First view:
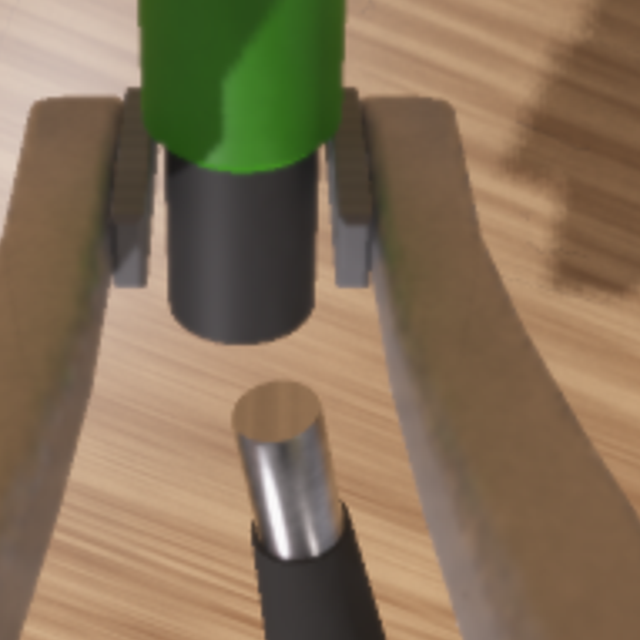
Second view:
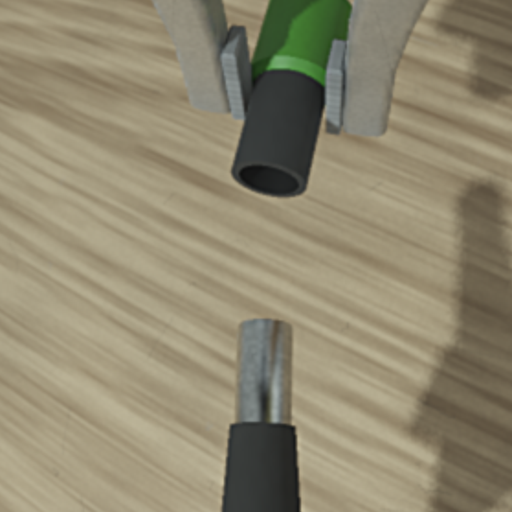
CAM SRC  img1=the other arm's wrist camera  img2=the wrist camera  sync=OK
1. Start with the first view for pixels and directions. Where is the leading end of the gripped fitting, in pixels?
(275, 410)

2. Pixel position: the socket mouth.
(241, 298)

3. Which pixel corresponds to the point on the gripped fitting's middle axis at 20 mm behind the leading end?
(307, 560)

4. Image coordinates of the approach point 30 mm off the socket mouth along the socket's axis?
(241, 561)

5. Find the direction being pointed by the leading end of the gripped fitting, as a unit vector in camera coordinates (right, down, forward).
[-0.17, -0.81, -0.55]

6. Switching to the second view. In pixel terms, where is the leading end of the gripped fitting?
(265, 325)

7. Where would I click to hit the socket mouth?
(268, 180)

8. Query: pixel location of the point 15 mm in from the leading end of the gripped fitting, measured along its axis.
(262, 425)

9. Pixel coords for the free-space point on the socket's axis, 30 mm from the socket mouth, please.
(223, 377)

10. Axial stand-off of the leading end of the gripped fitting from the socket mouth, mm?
20 mm

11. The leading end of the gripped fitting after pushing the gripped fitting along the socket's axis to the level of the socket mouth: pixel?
(291, 207)

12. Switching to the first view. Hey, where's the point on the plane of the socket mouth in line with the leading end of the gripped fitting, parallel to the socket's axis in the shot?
(278, 235)

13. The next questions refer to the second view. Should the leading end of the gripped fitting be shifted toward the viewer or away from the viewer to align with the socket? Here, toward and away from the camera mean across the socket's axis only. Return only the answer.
Toward

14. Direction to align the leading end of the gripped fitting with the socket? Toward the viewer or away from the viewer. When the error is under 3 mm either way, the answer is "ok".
Toward

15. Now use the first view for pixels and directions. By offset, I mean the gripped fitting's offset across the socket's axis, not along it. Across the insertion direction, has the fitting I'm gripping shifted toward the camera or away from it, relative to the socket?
It has shifted away from the camera.
